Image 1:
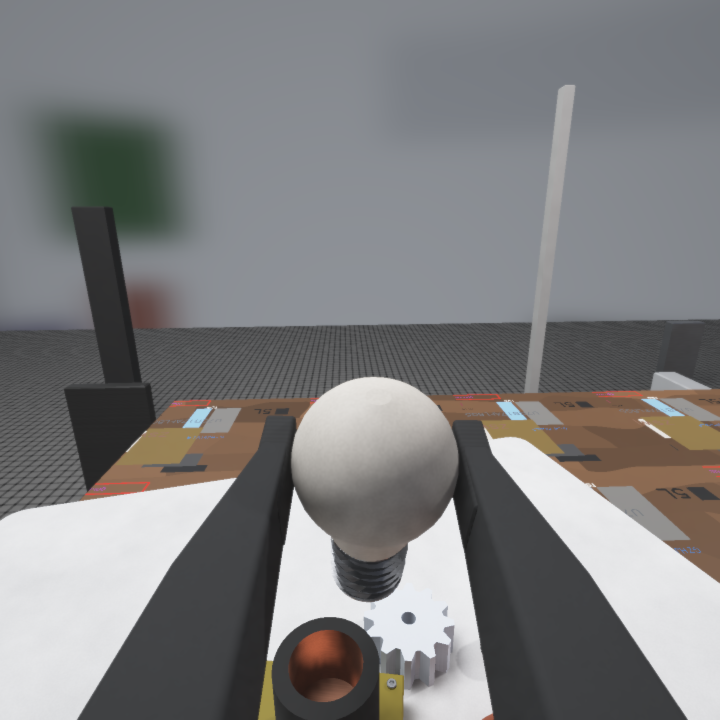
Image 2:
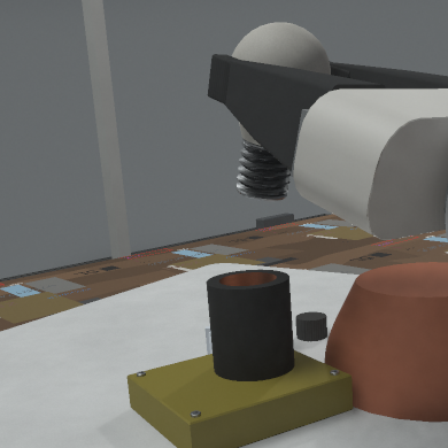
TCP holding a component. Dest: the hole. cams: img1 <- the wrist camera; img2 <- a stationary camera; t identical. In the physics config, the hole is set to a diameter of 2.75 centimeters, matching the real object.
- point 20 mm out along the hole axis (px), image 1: (324, 621)
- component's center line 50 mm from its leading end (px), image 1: (373, 471)
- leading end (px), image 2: (261, 192)
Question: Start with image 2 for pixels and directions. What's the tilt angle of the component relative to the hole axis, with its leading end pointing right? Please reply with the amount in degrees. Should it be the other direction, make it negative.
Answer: -12
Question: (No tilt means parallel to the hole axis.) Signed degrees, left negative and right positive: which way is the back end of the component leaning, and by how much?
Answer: +12°
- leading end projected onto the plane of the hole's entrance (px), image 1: (367, 650)
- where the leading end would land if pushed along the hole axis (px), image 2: (266, 271)
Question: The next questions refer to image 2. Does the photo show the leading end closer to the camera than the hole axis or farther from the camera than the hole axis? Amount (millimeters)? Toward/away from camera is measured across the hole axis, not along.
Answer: farther, 13 mm
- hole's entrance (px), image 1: (326, 663)
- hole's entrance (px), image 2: (247, 279)
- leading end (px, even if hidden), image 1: (367, 566)
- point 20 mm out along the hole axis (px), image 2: (244, 237)
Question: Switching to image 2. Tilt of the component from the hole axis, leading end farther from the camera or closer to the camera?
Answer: farther
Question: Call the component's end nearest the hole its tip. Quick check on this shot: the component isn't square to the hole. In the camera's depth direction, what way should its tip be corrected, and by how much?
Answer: Toward the camera, 13°
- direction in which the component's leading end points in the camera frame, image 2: [-0.14, 0.89, 0.43]
